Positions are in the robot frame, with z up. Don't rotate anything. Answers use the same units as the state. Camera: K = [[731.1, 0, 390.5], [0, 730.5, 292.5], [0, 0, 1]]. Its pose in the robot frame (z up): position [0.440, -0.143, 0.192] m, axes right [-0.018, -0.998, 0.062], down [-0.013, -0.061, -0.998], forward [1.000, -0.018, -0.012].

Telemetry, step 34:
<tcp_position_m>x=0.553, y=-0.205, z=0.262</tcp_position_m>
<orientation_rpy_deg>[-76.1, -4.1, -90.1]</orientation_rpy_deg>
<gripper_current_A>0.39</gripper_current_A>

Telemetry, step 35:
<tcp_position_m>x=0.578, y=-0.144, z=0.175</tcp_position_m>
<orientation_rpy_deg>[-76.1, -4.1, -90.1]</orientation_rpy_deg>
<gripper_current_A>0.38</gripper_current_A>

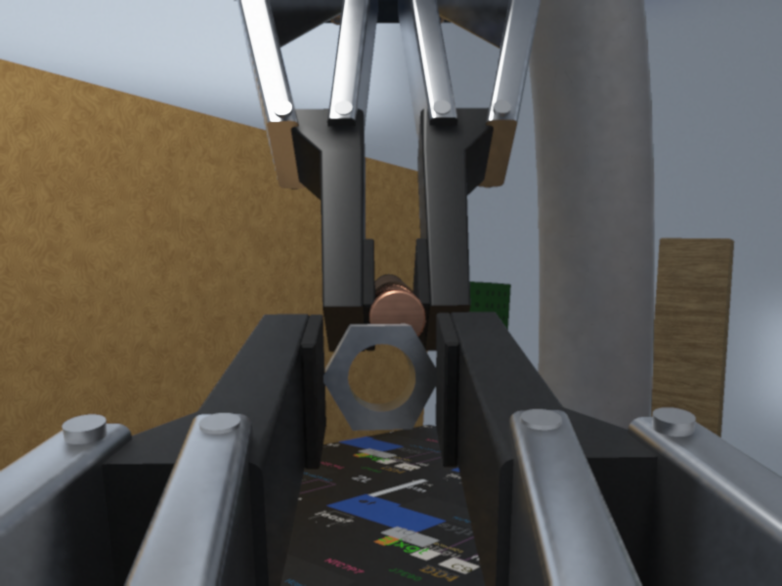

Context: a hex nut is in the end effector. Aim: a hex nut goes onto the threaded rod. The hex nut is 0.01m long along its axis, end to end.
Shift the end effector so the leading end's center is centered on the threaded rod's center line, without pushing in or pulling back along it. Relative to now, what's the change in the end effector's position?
x=0.000, y=-0.003, z=0.010
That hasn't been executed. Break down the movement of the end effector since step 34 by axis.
x=0.025, y=0.061, z=-0.087
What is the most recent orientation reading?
[-76.1, -4.1, -90.1]
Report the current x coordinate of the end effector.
0.578
